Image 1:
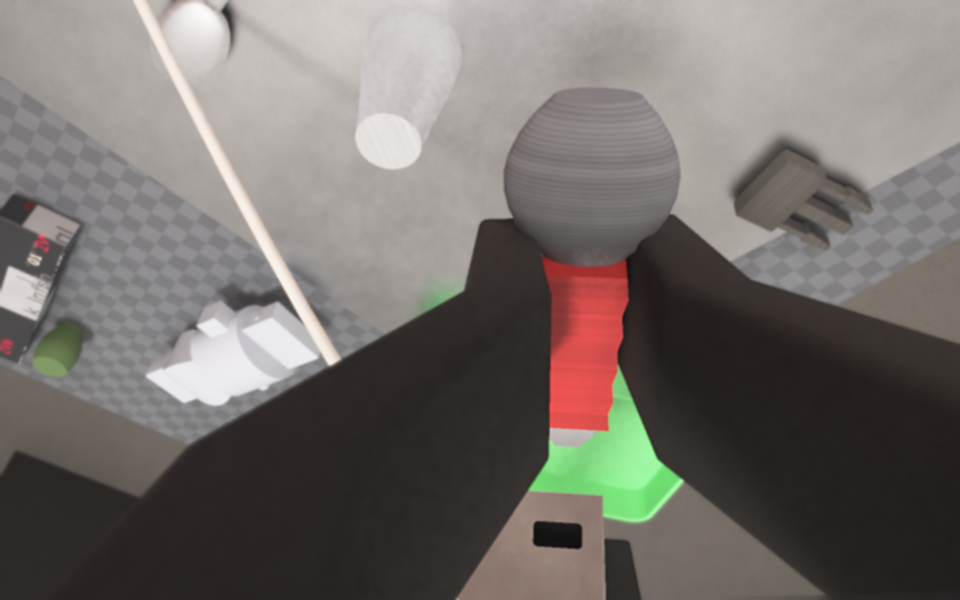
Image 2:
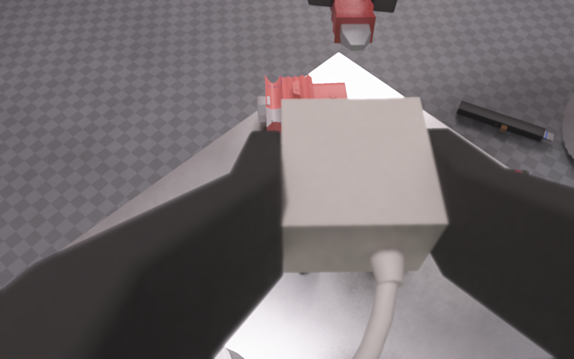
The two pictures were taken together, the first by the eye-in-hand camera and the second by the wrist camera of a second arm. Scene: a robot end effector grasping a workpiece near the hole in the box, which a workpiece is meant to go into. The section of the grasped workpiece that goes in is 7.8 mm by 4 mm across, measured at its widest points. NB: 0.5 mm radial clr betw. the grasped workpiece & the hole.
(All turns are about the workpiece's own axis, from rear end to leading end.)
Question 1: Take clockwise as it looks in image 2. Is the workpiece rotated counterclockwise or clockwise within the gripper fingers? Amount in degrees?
Counterclockwise, 6°
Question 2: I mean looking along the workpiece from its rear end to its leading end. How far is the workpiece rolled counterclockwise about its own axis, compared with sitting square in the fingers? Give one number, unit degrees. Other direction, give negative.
-6
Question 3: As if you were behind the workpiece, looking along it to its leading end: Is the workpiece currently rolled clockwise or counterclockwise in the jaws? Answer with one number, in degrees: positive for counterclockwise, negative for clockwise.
-6
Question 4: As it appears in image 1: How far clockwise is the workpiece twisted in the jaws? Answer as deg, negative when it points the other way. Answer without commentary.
6
